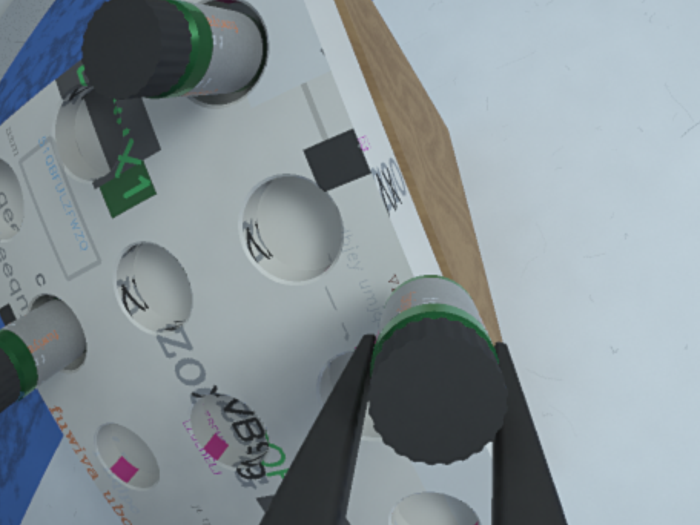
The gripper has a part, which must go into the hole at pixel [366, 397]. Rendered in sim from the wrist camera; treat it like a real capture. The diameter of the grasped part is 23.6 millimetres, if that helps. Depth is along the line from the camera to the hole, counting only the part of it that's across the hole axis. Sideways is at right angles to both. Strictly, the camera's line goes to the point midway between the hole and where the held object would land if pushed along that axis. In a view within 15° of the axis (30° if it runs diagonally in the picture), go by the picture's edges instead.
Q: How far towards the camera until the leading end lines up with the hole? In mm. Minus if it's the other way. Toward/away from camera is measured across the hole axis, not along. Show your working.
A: Leading end at (429,320), hole at (366,397)
Gap along the axis ≈ 13.7 mm
Pushed straight in, it lands at (436,300)
Its miss has a component of 117.0 px closer to the camera
Scale that way ≈ 3.1 px/mm
Offset = 117.0 / 3.1 = 37.7 mm
Answer: -37.7
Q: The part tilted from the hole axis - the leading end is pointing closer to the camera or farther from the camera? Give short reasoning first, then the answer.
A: Leading end at (429,320)
50 mm back along its center line: (436,392)
If it were straight, that would be at (388,431)
The difference has a component of 50.6 px closer to the camera
At about 4.91 px/mm, that's 50.6 / 4.91 = 10.3 mm
Its rear end leans asin(10.3 / 50) = 12° that way, so its leading end points farther from the camera
Answer: Farther
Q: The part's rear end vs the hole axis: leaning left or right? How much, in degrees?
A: Right, 5°
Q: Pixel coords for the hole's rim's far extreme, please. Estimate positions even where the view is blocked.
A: (351,434)
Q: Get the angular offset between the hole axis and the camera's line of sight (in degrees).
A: 34°
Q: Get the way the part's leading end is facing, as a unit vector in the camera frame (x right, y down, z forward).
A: [-0.09, -0.17, 0.98]
